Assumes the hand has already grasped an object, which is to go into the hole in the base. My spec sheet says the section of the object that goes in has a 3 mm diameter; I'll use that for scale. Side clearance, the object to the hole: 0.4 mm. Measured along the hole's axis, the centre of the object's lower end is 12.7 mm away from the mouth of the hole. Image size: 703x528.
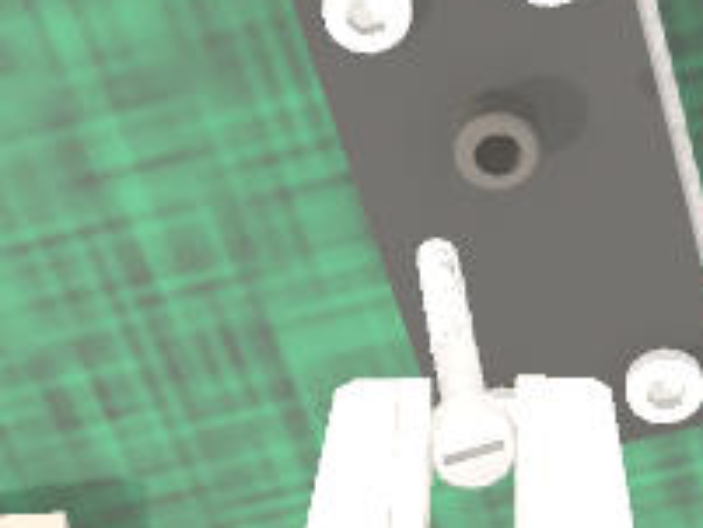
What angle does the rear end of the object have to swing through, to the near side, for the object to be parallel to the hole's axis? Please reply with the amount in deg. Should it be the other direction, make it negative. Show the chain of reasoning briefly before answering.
Tip at (436, 255)
20 mm back along its center line: (463, 395)
If it were straight, that would be at (440, 416)
The difference has a component of 18.4 px to the near side
At about 12.49 px/mm, that's 18.4 / 12.49 = 1.5 mm
Its rear end leans asin(1.5 / 20) = 4° that way, so its tip points to the far side
=> -4
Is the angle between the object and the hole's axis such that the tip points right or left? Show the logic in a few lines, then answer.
Tip at (436, 255)
20 mm back along its center line: (463, 395)
If it were straight, that would be at (440, 416)
The difference has a component of 23.8 px right
At about 15.34 px/mm, that's 23.8 / 15.34 = 1.6 mm
Its rear end leans asin(1.6 / 20) = 5° that way, so its tip points left
=> Left
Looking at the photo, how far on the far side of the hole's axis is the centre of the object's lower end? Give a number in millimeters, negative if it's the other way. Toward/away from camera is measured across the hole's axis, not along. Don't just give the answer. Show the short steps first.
Tip at (436, 255), hole at (498, 155)
Gap along the axis ≈ 12.7 mm
Pushed straight in, it lands at (435, 169)
Its miss has a component of 11.7 px to the far side
Scale that way ≈ 11.35 px/mm
Offset = 11.7 / 11.35 = 1.0 mm
=> 1.0
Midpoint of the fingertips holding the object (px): (473, 403)
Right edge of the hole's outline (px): (522, 153)
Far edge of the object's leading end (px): (438, 273)
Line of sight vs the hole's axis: 29 degrees
